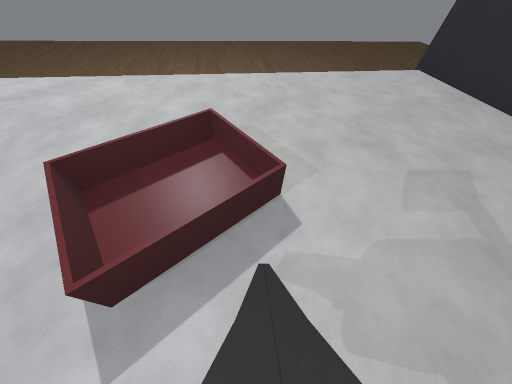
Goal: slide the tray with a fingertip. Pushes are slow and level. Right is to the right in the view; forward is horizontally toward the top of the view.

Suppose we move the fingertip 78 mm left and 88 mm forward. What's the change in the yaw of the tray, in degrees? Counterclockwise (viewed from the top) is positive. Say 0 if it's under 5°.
9

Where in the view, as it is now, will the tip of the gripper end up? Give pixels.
(185, 181)
